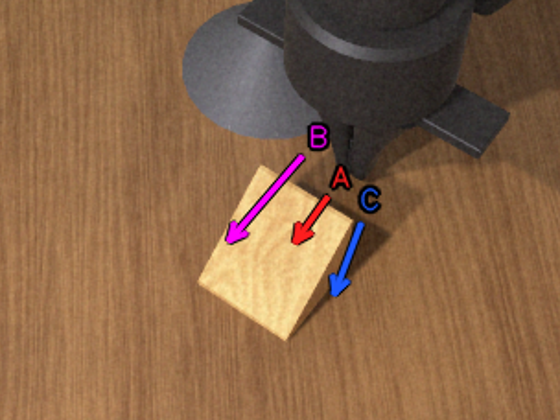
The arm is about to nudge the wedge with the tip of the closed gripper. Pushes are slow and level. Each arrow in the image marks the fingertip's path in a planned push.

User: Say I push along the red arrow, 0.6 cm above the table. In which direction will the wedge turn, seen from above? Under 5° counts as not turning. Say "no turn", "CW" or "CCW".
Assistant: no turn
